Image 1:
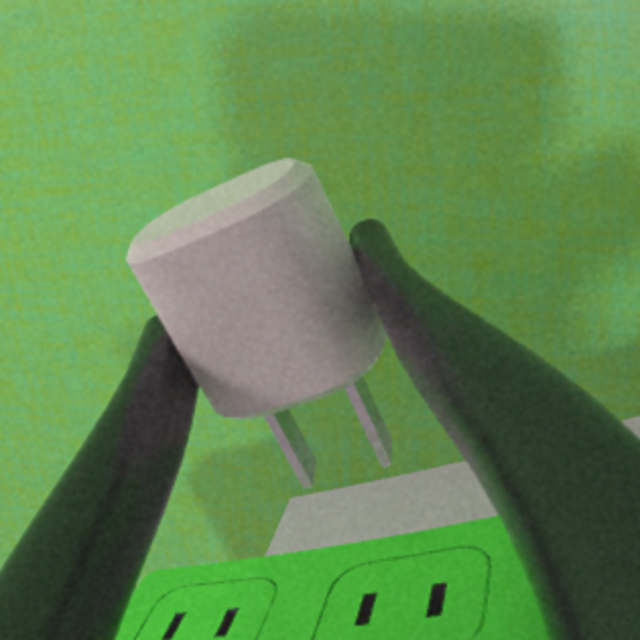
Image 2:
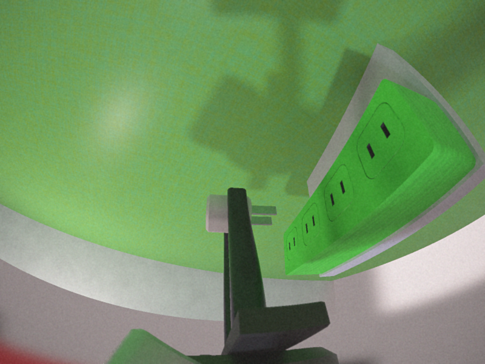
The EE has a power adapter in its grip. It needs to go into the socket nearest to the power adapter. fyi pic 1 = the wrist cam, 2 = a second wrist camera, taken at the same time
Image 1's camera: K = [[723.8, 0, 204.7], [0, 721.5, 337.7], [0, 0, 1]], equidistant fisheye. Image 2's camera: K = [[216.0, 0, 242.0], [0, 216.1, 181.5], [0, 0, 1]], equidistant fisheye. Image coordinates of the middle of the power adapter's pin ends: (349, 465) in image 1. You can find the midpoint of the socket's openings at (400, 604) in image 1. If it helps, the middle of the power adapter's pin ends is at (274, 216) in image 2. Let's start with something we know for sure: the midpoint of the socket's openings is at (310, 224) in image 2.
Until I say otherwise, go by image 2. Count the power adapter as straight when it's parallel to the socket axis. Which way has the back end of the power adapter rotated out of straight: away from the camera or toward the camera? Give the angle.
Toward the camera, 2.7°

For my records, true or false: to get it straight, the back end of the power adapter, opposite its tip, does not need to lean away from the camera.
False

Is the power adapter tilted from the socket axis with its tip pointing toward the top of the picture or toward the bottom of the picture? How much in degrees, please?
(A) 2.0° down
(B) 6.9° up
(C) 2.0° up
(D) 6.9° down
C

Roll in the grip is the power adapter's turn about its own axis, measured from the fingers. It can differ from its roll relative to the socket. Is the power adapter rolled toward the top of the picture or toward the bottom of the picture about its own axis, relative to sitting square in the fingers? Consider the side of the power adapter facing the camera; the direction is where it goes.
down

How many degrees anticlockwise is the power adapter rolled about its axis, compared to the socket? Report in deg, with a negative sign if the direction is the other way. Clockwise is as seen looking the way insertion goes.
7.9

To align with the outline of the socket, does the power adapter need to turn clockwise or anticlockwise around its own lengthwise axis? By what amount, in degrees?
7.9° clockwise

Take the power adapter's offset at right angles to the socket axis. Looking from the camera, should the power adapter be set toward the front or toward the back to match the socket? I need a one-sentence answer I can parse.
It should be set toward the front.
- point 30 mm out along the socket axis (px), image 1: (331, 467)
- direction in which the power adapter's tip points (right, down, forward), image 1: [0.46, 0.82, 0.33]
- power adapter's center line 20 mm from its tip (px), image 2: (245, 215)
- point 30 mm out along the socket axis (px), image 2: (268, 222)
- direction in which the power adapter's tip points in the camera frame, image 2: [0.99, 0.06, 0.13]
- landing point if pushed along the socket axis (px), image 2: (309, 217)
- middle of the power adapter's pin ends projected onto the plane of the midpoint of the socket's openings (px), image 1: (406, 581)
